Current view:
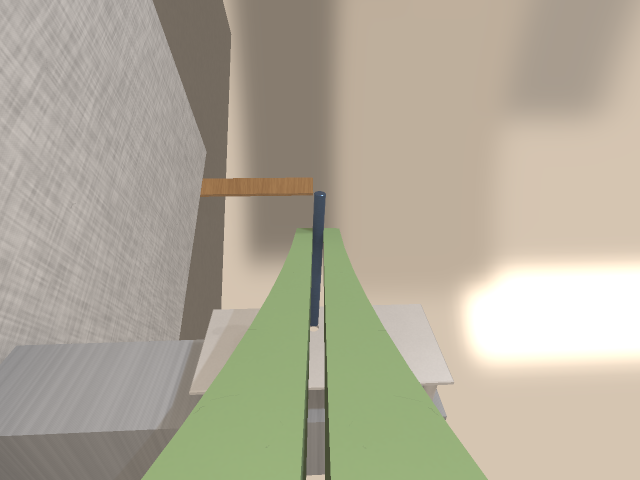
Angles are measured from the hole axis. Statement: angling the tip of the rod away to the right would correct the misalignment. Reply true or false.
true
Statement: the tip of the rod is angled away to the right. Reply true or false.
false
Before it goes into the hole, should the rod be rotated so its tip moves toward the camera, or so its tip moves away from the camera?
It should be rotated so its tip moves away from the camera.
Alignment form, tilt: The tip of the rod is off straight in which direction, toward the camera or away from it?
The tip is off straight by 3° toward the camera.
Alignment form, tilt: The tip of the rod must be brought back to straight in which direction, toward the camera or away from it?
The tip must be brought back 3° away from the camera.
